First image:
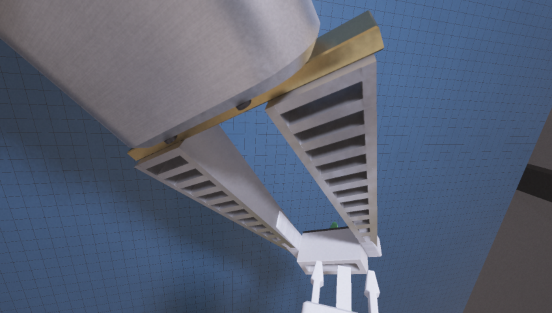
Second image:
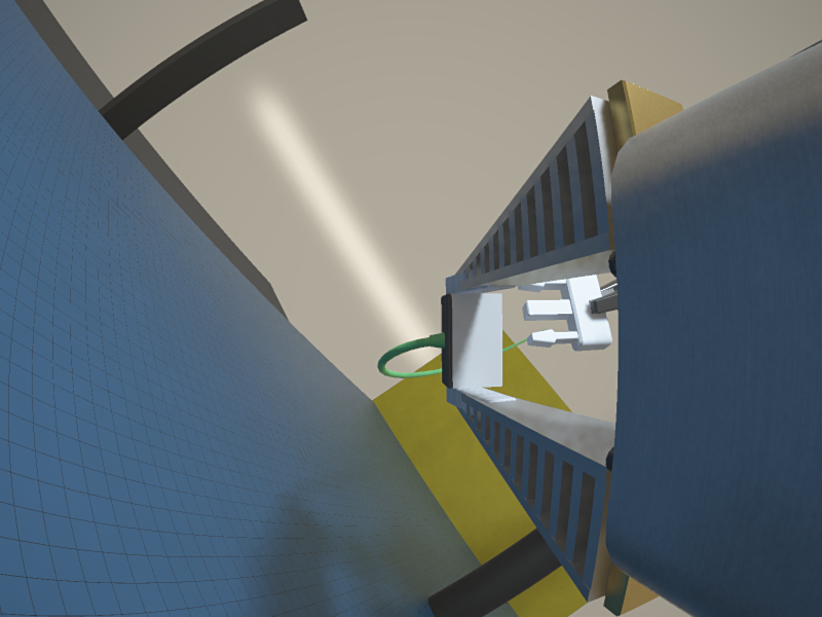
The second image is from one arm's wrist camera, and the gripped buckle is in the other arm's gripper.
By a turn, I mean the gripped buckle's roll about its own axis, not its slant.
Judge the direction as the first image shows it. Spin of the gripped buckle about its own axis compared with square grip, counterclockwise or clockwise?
clockwise
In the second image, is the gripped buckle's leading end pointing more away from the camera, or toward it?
toward
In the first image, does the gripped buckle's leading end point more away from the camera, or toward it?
away
